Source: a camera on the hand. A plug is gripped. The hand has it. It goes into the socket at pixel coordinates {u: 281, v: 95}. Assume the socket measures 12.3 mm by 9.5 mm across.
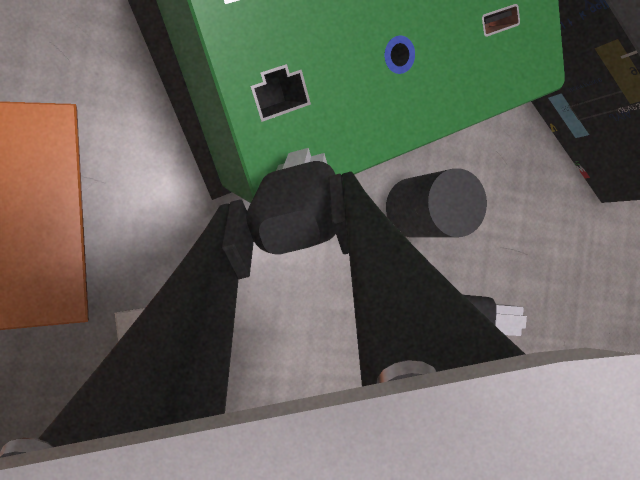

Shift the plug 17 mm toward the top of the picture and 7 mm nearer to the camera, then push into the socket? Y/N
No. Swing the plug's rear end 13 degrees toward the top of the picture and 26 degrees further from the camera, pivoting on its tip. Then make that move, and slide it straight in.
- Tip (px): (305, 171)
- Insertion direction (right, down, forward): [-0.43, -0.25, 0.87]
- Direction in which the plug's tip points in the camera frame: [0.05, -0.40, 0.92]
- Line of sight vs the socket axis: 21 degrees
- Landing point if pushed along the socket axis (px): (296, 168)
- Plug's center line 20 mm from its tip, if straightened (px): (343, 184)
